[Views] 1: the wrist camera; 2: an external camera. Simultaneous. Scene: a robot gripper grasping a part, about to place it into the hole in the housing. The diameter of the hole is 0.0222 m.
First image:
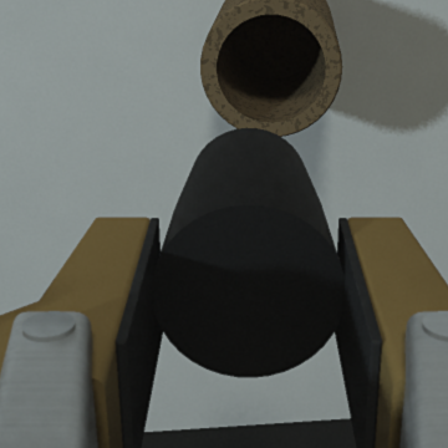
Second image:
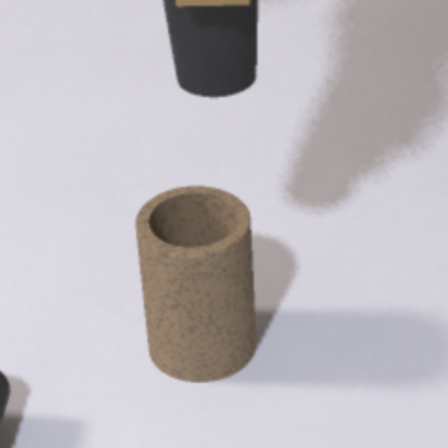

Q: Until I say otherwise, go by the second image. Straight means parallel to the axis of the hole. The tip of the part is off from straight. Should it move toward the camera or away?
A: away
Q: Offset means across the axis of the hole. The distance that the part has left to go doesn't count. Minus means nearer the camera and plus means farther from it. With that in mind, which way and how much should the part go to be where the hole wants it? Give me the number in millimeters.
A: +3 mm
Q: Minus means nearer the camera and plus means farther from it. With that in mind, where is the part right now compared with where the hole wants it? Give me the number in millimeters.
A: -3 mm
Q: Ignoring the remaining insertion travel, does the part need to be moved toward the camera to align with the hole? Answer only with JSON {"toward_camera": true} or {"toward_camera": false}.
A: {"toward_camera": false}
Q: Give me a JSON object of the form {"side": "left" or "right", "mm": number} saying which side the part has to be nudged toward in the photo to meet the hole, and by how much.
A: {"side": "left", "mm": 8}
